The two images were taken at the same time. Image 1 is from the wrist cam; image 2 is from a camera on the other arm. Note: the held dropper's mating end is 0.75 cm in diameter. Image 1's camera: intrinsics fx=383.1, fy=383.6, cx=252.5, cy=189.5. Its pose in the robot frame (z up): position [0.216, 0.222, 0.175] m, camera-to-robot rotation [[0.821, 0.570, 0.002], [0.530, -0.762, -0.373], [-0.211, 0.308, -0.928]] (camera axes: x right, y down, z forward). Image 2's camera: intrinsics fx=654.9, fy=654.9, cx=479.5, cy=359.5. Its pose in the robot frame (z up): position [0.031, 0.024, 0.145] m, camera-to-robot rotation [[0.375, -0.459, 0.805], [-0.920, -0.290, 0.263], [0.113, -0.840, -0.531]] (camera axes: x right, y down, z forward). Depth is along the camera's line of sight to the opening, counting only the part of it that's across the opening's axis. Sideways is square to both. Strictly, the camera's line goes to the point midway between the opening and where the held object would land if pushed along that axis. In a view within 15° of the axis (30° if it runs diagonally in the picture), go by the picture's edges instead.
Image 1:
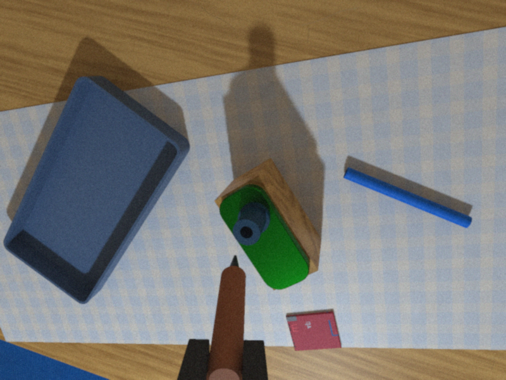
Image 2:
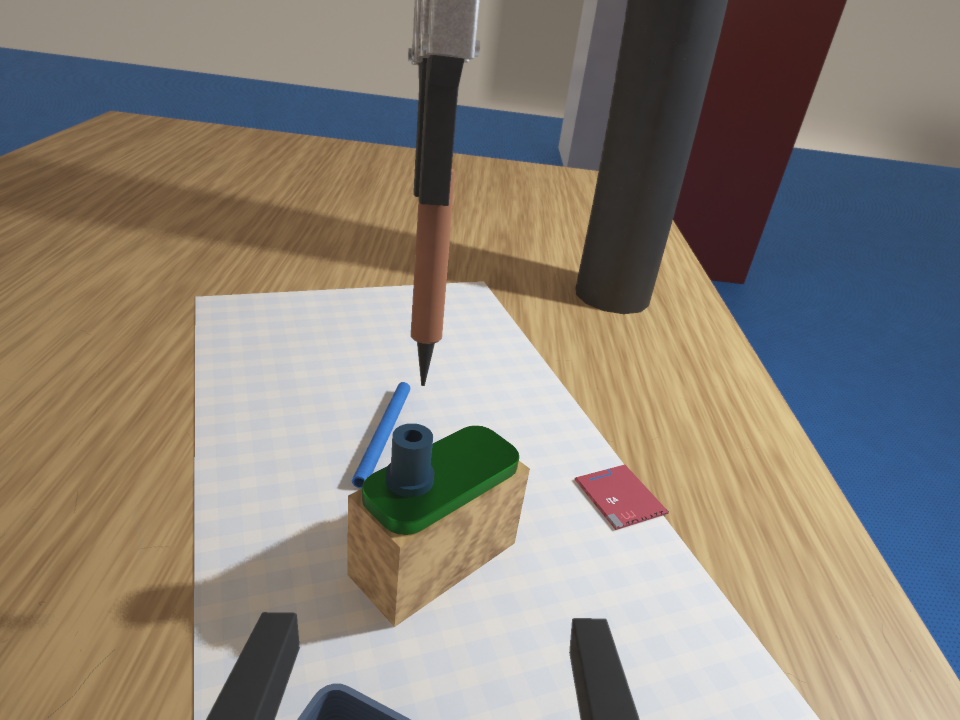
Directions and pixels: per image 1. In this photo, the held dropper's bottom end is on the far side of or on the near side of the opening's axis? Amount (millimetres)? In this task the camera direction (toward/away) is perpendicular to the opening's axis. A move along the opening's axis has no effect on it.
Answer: far side, 2.3 mm
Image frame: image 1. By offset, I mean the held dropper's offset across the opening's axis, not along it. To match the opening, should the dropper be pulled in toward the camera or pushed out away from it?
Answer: Pulled in
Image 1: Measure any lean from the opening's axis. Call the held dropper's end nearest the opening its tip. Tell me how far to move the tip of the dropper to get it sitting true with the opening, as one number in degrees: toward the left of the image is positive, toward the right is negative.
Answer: -11°
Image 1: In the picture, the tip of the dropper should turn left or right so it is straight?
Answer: right
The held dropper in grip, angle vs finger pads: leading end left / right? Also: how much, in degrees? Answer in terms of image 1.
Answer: 0°
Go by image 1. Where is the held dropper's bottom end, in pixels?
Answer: x=235, y=256
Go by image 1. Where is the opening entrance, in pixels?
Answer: x=246, y=232
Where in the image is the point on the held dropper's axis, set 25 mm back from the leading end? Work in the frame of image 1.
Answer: x=233, y=281
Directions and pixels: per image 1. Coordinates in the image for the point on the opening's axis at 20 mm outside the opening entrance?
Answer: x=238, y=247
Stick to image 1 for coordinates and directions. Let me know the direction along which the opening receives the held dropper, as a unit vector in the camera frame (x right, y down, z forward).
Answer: [0.21, -0.31, 0.93]
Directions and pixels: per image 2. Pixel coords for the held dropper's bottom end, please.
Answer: x=423, y=385
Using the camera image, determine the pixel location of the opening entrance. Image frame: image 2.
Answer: x=412, y=435
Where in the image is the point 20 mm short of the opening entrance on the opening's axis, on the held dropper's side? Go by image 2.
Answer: x=415, y=397
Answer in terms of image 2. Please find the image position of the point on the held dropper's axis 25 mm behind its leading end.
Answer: x=427, y=325
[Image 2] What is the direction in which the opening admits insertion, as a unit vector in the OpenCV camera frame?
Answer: [-0.11, 0.84, 0.53]
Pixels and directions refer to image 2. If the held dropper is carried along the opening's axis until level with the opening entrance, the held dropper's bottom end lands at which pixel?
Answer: x=418, y=436
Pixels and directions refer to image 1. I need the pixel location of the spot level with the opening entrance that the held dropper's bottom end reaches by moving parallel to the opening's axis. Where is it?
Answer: x=246, y=236
